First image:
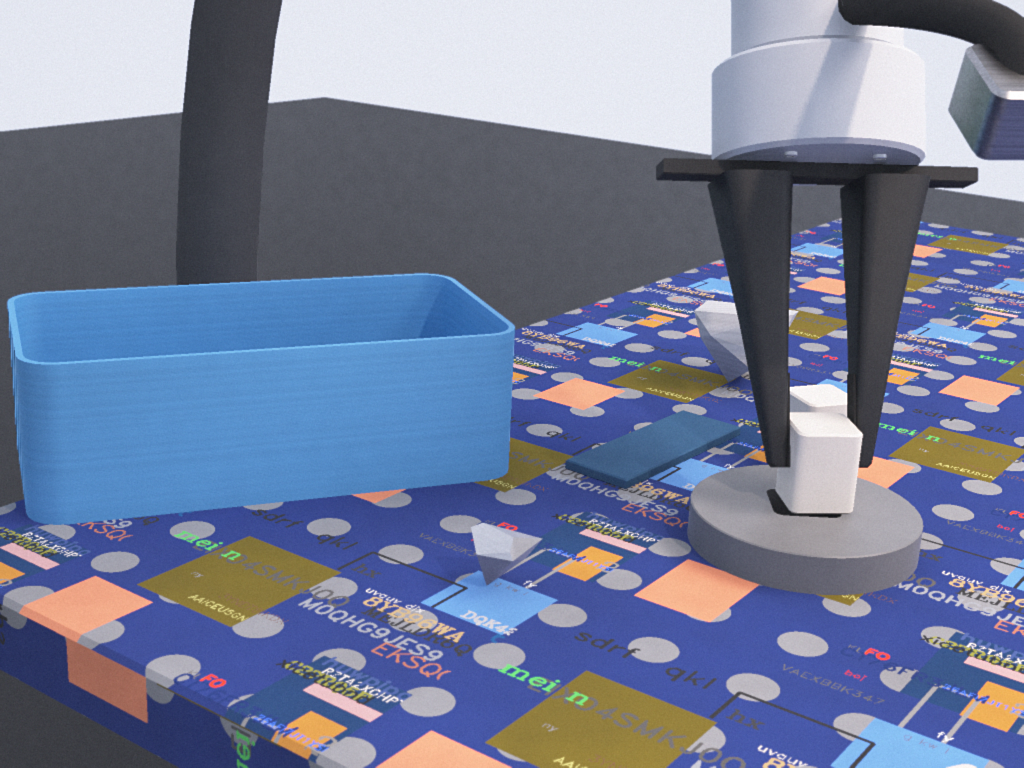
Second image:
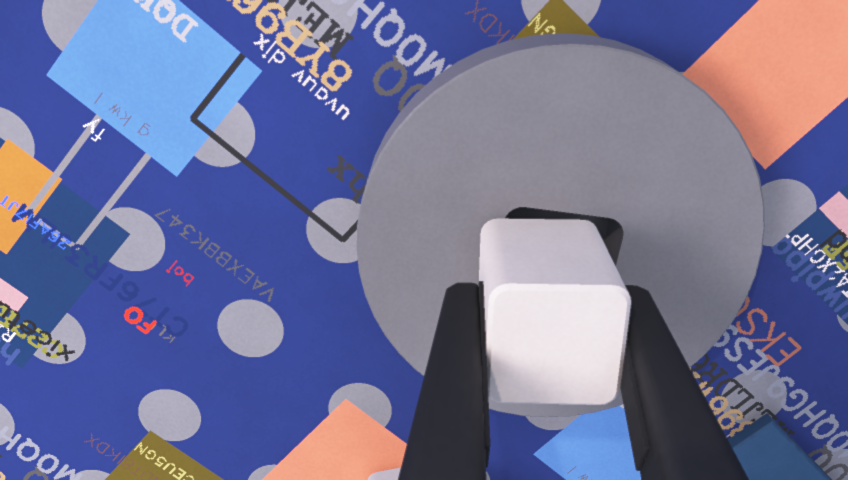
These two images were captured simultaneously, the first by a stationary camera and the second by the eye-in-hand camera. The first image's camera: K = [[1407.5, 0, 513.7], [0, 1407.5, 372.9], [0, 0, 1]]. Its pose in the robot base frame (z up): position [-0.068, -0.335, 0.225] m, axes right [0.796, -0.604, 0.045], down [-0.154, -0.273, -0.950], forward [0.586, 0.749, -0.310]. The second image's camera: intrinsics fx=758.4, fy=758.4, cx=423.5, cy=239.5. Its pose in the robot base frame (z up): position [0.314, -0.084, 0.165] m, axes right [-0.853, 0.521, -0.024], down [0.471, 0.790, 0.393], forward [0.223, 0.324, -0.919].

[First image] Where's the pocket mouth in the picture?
(803, 503)
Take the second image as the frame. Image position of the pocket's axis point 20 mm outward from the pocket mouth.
(569, 311)
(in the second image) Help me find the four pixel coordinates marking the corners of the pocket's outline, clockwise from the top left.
(506, 204), (627, 220), (600, 326), (487, 311)
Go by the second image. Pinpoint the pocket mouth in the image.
(555, 267)
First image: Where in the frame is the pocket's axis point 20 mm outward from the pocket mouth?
(809, 454)
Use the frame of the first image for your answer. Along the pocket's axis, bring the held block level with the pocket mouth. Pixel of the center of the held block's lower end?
(813, 502)
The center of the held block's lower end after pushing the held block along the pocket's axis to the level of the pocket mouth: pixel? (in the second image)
(535, 270)
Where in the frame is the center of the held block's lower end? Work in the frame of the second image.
(536, 270)
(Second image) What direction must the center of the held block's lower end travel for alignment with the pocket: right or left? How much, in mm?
right, 4 mm
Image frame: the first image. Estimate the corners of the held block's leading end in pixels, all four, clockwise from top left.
(775, 490), (833, 490), (852, 514), (792, 514)
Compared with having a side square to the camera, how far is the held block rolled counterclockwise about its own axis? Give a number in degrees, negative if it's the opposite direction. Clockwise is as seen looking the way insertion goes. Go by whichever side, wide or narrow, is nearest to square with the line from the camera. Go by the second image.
-17
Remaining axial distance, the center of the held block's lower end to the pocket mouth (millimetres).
0 mm
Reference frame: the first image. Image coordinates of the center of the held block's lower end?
(813, 501)
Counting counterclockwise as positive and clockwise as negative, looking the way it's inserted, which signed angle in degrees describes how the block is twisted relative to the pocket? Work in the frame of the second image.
7°
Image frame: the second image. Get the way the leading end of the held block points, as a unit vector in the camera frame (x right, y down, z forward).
[0.02, -0.39, 0.92]
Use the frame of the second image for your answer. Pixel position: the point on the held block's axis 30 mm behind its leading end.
(554, 342)
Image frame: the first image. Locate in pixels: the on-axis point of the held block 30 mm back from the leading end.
(822, 428)
